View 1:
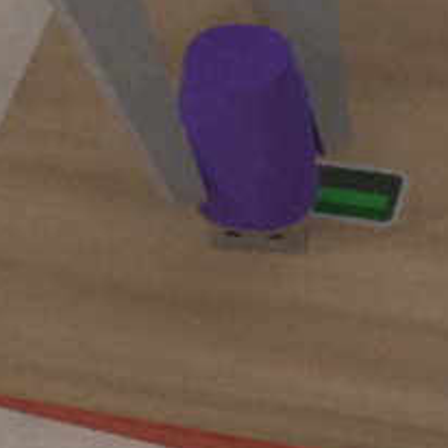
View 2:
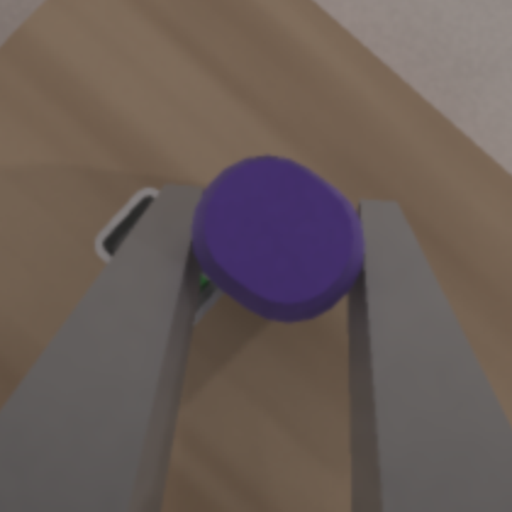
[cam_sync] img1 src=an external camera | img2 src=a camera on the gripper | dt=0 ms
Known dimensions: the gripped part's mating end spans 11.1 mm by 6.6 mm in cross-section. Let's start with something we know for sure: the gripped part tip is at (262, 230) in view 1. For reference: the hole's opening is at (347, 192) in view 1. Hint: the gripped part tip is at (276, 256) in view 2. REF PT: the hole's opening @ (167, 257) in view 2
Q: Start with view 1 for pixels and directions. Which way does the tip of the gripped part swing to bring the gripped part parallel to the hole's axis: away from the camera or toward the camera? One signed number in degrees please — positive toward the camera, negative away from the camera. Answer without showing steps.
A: 0
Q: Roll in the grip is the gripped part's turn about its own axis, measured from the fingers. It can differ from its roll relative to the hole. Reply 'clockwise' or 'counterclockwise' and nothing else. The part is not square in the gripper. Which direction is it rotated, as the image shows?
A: clockwise
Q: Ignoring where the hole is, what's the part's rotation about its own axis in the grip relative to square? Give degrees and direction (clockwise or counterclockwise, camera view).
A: 32° clockwise
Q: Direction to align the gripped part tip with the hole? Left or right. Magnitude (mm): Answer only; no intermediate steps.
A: Right, 10.2 mm
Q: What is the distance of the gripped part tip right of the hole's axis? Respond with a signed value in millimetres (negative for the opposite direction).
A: -10.2
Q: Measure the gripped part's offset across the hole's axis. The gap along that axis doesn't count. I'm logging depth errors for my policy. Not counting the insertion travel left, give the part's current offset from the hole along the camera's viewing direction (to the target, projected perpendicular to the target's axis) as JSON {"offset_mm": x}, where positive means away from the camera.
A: {"offset_mm": -4.3}
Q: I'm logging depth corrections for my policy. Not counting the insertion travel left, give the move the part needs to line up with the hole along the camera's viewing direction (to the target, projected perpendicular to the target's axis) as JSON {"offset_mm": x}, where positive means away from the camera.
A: {"offset_mm": 4.3}
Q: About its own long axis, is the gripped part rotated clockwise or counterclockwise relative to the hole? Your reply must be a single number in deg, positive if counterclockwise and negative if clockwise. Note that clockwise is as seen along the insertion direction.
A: 6
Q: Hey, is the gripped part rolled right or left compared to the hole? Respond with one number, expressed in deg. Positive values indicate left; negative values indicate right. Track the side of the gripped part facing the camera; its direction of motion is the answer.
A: -6
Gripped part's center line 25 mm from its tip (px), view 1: (239, 75)
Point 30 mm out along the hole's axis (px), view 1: (329, 1)
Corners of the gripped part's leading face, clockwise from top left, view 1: (219, 205), (314, 211), (306, 256), (209, 249)
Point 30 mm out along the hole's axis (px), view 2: (121, 229)
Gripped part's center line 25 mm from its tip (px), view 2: (278, 234)
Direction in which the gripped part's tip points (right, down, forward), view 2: [-0.05, 0.13, 0.99]
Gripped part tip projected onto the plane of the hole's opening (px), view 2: (276, 256)
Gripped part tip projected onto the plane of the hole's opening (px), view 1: (262, 231)
